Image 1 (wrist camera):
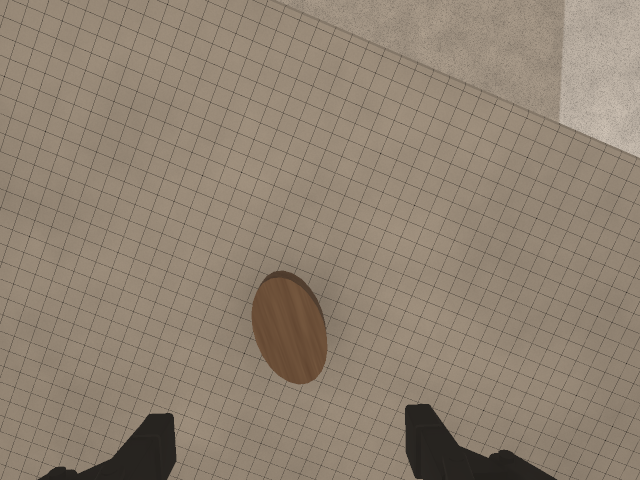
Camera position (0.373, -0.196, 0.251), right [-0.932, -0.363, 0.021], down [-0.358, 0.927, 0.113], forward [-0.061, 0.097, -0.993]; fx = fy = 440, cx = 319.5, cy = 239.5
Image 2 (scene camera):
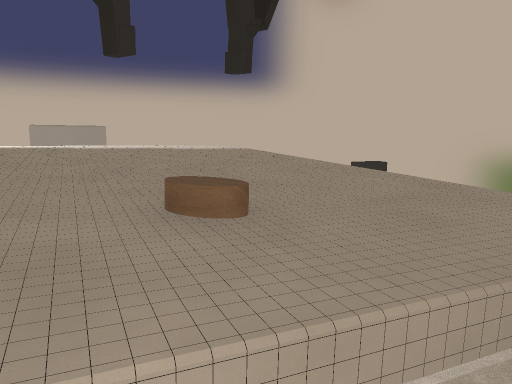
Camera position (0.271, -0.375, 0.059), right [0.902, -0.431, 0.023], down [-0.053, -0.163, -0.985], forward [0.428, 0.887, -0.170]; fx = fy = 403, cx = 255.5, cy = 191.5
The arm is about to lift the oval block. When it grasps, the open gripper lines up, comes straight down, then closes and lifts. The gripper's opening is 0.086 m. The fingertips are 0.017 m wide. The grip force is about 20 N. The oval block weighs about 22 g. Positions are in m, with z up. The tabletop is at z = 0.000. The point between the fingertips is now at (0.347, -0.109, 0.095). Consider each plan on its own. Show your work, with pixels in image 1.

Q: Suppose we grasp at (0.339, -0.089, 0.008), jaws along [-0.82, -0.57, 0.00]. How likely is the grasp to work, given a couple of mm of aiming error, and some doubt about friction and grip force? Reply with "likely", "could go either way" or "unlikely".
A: Open fingertips: (225, 402) and (370, 367)
Their height above the table: 0.008 m
Way in: clear.
The fingers overlap it by 0.012 m from their tips.
They meet a corner or a slope.
That's too steep for friction to hold.
Answer: unlikely

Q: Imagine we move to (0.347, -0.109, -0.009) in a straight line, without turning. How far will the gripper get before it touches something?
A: Path of the gripper's tip: (290, 433) to (298, 339)
Height above the table: 0.095 m to -0.009 m
After 0.095 m, a finger hits the table at (373, 357).
Answer: About 0.095 m
